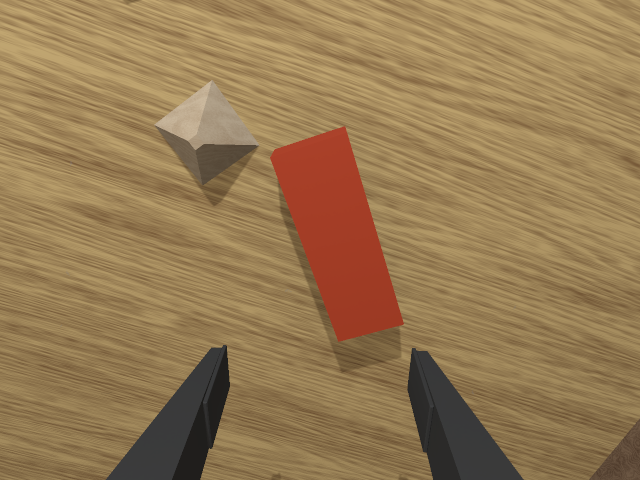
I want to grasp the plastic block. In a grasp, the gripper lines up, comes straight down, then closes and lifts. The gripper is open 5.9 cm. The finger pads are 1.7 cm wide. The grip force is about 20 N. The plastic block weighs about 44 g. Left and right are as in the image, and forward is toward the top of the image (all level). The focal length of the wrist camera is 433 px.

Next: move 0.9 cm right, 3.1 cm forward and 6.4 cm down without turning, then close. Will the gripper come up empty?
No.
